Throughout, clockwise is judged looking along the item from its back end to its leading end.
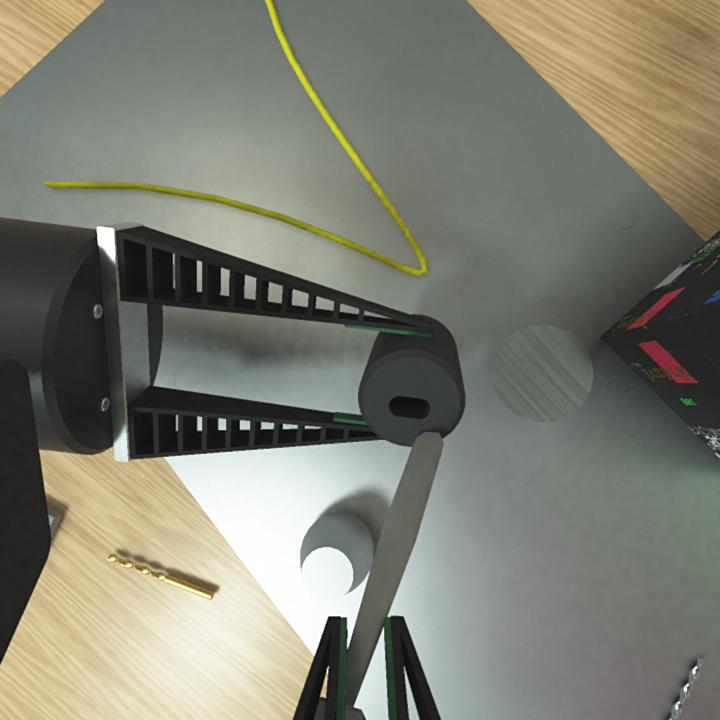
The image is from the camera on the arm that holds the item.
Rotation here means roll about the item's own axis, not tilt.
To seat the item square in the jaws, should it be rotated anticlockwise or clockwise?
Clockwise
